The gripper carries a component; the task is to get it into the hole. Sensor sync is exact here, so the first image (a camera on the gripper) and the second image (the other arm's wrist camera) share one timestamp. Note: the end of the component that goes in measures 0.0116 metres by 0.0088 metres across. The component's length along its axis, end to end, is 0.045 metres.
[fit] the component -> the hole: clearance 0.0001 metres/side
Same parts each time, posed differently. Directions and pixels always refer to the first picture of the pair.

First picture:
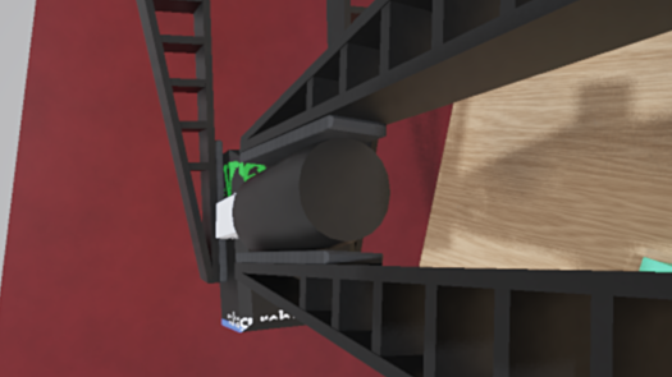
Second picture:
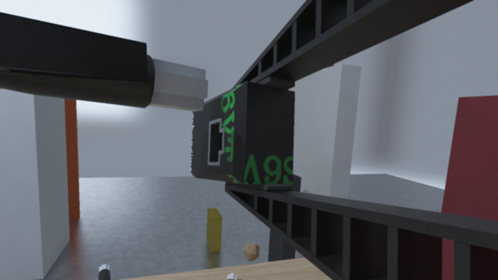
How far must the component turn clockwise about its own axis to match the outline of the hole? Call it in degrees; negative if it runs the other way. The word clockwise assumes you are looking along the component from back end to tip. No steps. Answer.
-6.0

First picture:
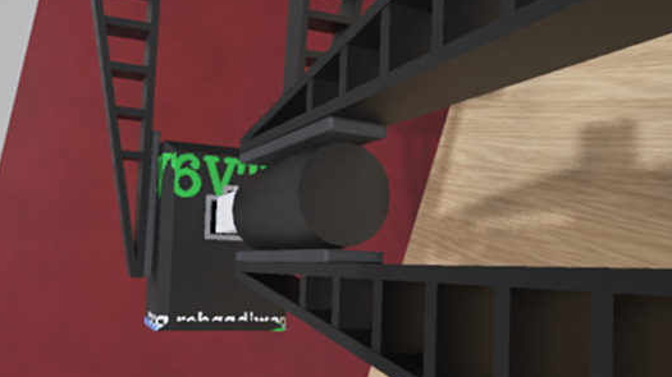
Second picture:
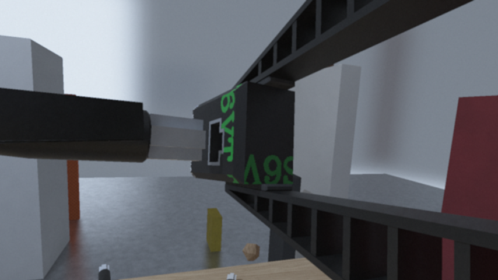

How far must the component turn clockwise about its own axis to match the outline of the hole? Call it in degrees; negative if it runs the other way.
0.0

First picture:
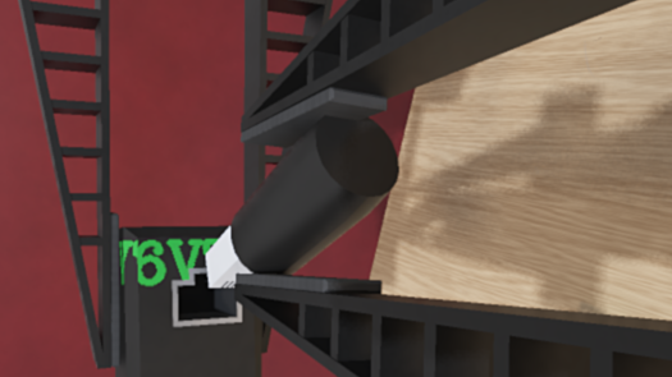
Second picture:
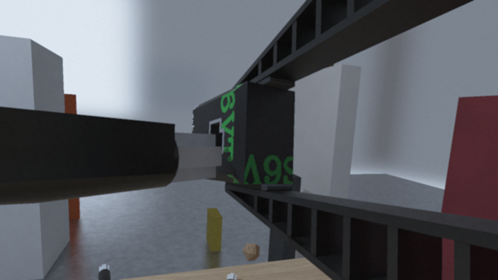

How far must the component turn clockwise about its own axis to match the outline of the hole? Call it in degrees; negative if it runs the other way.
-1.5

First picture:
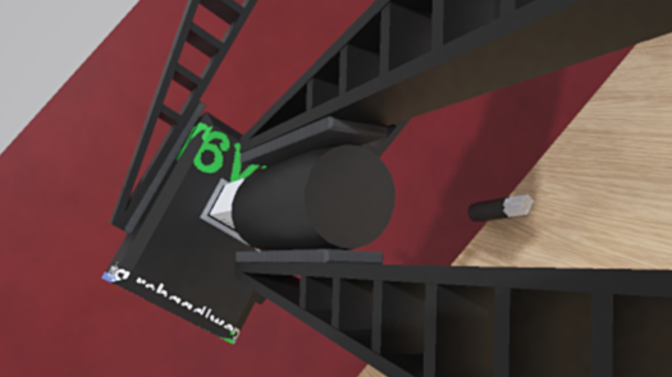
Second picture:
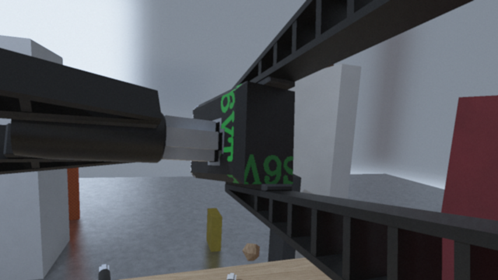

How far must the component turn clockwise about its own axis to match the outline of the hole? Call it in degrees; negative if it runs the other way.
0.0

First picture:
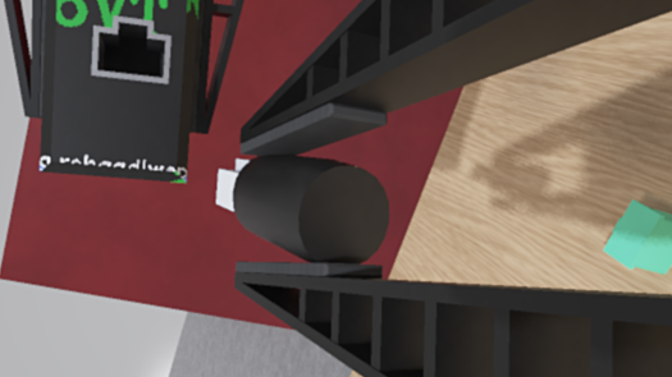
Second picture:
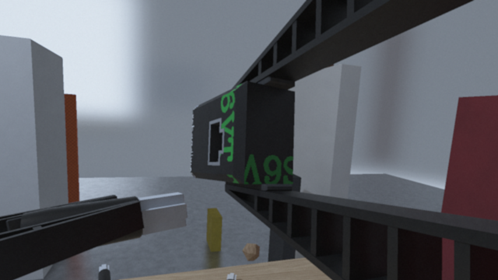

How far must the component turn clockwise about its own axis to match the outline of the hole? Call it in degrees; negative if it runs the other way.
0.0

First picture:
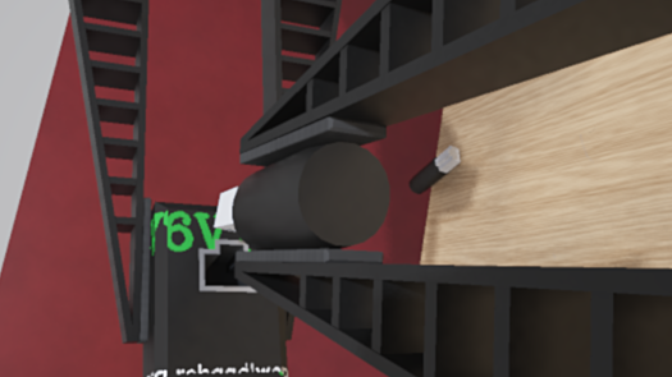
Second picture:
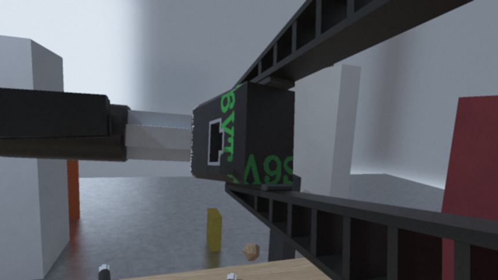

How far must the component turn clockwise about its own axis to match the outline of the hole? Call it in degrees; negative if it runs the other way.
-9.1
